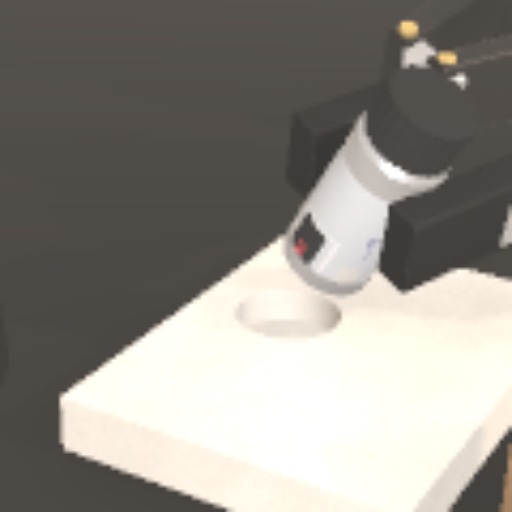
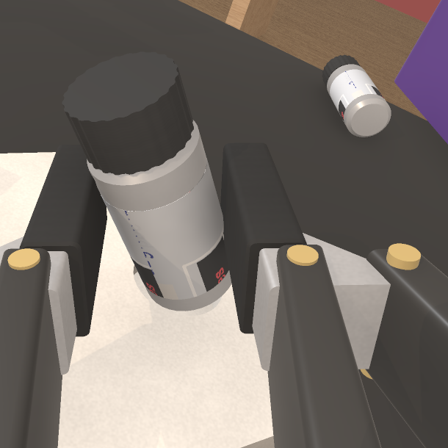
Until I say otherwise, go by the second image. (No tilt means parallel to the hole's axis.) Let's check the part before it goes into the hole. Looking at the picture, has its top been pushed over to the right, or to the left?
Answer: Left

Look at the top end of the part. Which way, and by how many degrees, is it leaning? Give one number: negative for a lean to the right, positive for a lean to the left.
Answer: +27°

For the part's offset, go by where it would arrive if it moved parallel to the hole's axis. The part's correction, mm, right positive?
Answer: -2.9 mm

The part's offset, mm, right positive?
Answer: 2.9 mm

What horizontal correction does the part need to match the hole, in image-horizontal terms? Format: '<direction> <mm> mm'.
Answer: left 2.9 mm

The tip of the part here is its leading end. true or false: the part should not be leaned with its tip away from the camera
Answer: true

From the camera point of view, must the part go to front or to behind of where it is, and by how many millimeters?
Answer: To behind, 9.3 mm
